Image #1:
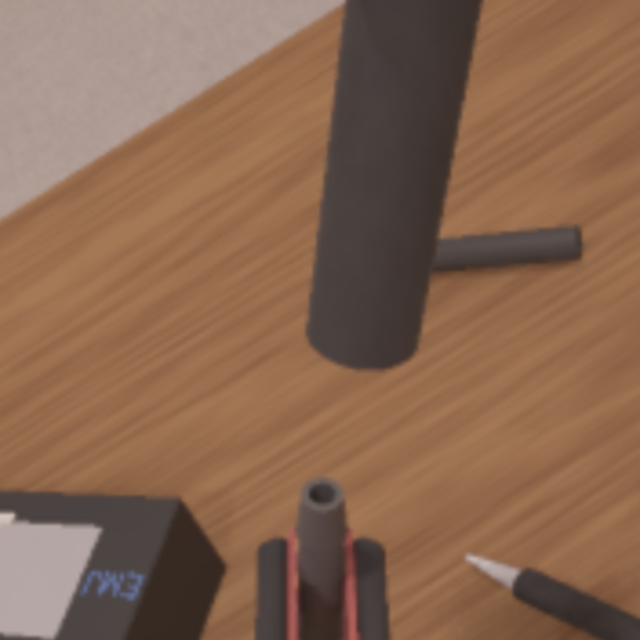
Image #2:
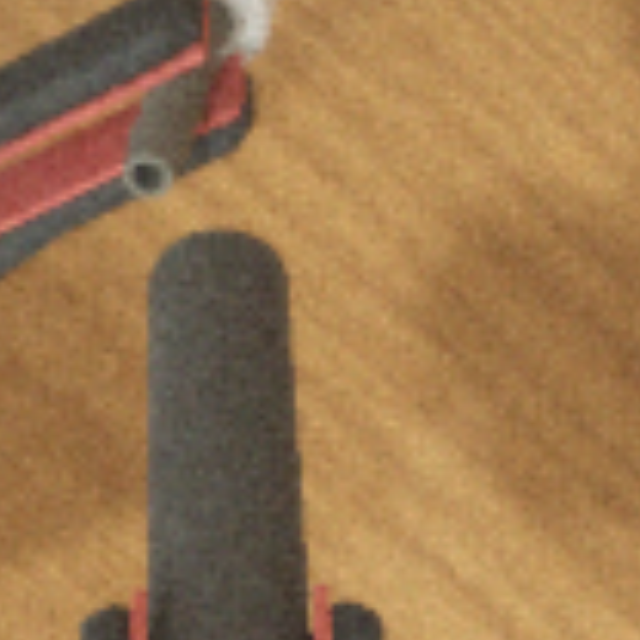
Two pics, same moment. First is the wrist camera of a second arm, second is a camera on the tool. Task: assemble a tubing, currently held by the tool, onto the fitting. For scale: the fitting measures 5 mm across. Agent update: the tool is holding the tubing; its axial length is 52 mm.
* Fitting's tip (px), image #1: [322, 494]
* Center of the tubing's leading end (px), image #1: [361, 338]
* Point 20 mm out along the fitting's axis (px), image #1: [325, 336]
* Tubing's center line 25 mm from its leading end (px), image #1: [404, 61]
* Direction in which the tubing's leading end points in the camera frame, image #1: [-0.09, 0.72, 0.68]
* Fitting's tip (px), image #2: [148, 177]
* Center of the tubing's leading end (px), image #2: [218, 283]
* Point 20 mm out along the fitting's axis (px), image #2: [90, 339]
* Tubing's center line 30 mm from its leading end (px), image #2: [228, 576]
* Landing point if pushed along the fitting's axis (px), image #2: [248, 181]
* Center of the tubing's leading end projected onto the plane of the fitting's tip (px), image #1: [357, 436]
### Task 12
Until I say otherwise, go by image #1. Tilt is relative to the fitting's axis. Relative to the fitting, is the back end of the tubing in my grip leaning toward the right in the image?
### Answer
Yes
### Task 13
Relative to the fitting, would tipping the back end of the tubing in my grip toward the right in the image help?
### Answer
No
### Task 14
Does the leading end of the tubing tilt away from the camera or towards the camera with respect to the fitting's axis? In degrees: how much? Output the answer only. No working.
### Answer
Towards, 9.9 degrees
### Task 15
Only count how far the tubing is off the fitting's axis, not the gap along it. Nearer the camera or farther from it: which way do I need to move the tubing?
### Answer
Nearer the camera.
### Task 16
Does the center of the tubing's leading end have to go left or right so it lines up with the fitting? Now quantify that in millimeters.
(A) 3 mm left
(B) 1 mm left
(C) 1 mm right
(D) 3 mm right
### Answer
A
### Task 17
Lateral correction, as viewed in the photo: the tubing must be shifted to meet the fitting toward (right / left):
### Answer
Left
